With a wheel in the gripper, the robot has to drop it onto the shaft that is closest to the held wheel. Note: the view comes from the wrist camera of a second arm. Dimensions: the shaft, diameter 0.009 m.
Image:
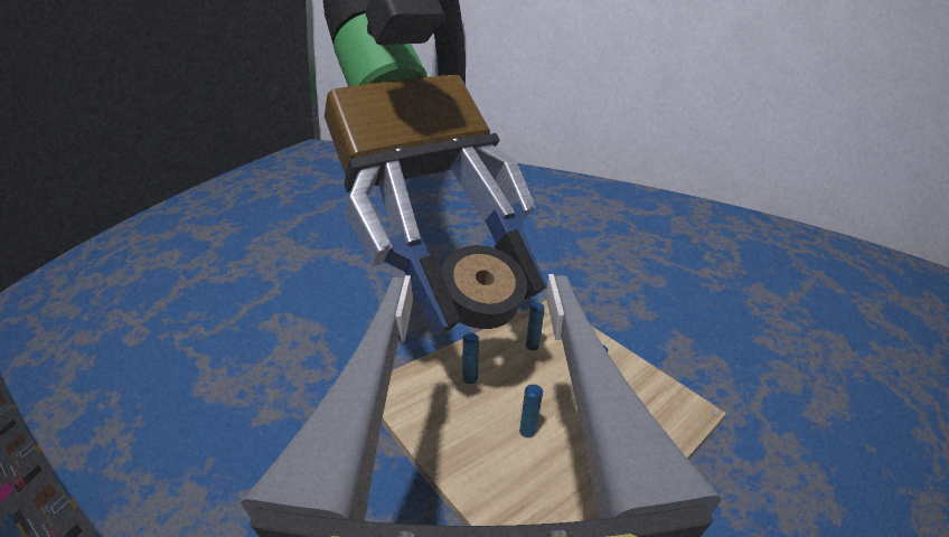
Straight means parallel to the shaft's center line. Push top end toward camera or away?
away

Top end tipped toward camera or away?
toward

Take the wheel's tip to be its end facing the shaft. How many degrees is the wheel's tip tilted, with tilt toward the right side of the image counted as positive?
-11°

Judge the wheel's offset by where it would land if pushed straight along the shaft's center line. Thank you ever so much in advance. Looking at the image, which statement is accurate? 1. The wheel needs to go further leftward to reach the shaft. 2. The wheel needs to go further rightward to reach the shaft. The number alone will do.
1

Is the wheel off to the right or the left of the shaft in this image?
The right

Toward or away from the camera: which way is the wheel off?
Toward the camera

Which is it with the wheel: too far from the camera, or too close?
Too close to the camera, 1.9 mm.

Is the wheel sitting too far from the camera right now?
No
